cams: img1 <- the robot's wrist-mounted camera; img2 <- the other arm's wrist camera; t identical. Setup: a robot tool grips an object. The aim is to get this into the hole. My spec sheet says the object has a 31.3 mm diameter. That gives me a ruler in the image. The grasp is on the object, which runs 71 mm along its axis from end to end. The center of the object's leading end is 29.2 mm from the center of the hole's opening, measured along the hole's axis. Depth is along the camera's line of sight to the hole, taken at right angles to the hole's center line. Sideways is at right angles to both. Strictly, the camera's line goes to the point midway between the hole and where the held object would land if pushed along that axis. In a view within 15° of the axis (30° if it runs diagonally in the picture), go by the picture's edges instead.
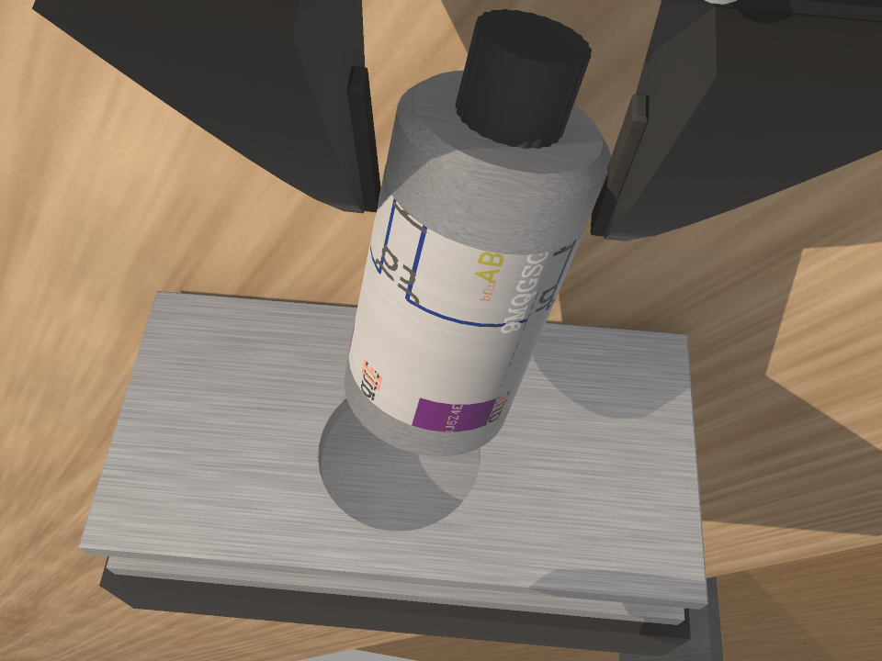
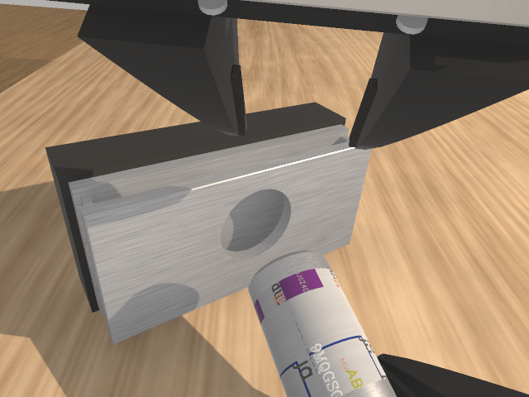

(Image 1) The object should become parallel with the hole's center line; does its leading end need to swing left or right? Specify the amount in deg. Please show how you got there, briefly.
Leading end at (425,396)
50 mm back along its center line: (492,173)
If it were straight, that would be at (425,237)
The difference has a component of 73.2 px right
At about 7.04 px/mm, that's 73.2 / 7.04 = 10.4 mm
Its rear end leans asin(10.4 / 50) = 12° that way, so its leading end points left
Answer: Right, 12 degrees
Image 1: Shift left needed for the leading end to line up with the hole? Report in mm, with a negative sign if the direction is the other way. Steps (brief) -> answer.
Leading end at (425,396), hole at (399,451)
Gap along the axis ≈ 29.2 mm
Pushed straight in, it lands at (424,453)
Its miss has a component of 25.0 px right
Scale that way ≈ 4.54 px/mm
Offset = 25.0 / 4.54 = 5.5 mm
Answer: +5.5
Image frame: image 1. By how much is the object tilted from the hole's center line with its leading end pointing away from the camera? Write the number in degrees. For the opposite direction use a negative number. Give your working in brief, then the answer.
If it were straight, the object would be seen about 26° from end-on
It's seen about 43° from end-on
Its rear end leans 43 - 26 = 17° farther from the camera, so its leading end points closer to the camera
Answer: -17
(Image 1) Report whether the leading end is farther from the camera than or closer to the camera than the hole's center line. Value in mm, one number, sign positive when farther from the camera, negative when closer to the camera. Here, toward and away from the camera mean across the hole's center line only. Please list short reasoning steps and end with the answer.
Image 1: leading end at (425,396), hole at (399,451)
Image 2: leading end at (285,271), hole at (257,225)
Let g be the gap along the axis, d the offset away from image 1's camera, and s the offset to the right in image 1
s ≈ 5.5 mm
In image 1 it looks 9.9 mm out along the axis: 0.37 g + 0.93 d - 0.04 s = 9.9
In image 2 it looks 19.8 mm out along the axis: 0.75 g + 0.58 d - 0.32 s = 19.8
Solving: g = 29.4 mm, d = -0.8 mm
Answer: -0.8
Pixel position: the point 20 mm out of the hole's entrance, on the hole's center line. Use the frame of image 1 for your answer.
(397,413)
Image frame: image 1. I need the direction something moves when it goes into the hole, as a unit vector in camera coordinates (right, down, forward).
[-0.02, 0.50, 0.87]
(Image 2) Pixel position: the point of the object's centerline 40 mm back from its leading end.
(332,377)
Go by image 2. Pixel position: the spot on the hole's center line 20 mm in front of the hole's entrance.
(283,252)
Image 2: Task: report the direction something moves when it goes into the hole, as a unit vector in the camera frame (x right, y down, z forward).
[-0.56, -0.49, 0.67]
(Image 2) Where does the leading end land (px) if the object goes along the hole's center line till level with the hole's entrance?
(246,229)
